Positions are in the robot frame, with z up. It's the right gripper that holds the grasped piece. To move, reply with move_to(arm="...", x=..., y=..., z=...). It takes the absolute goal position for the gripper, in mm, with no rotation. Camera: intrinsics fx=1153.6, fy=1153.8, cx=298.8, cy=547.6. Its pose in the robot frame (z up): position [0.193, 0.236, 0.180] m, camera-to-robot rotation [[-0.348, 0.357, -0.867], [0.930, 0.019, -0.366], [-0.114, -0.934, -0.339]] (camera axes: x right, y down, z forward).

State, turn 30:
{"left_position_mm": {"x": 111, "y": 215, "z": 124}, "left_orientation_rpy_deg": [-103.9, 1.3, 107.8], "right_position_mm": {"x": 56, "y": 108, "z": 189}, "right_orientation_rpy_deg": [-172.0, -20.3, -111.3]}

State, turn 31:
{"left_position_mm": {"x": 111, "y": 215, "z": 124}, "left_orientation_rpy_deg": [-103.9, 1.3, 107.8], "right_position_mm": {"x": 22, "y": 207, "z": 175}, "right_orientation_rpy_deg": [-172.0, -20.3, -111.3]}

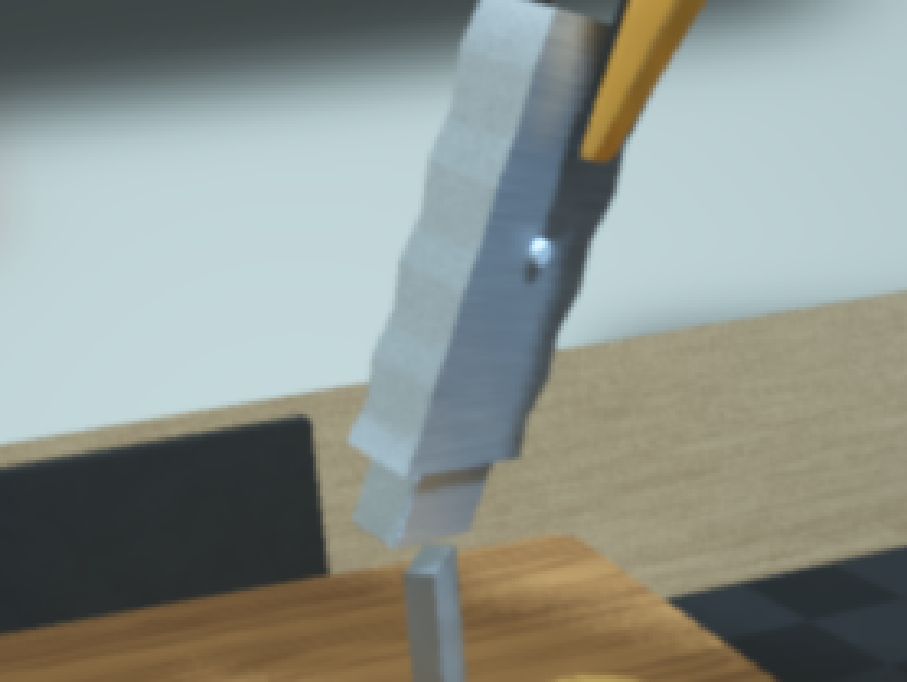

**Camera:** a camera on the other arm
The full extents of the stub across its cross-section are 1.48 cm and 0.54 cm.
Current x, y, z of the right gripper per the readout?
{"x": 22, "y": 207, "z": 175}

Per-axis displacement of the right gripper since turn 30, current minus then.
{"x": -34, "y": 99, "z": -14}

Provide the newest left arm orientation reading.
[-103.9, 1.3, 107.8]
